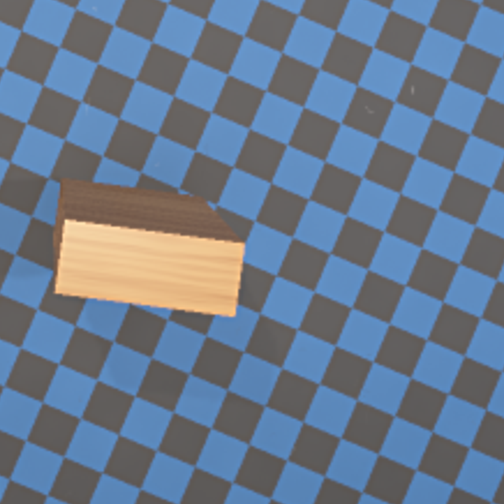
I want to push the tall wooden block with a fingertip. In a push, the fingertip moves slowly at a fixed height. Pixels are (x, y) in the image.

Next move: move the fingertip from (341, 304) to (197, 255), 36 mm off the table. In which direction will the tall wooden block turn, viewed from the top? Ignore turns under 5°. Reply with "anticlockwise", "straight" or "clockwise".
straight

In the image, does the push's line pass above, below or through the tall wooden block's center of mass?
Through it

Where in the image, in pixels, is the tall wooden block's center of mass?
(137, 238)

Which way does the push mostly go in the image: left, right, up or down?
left
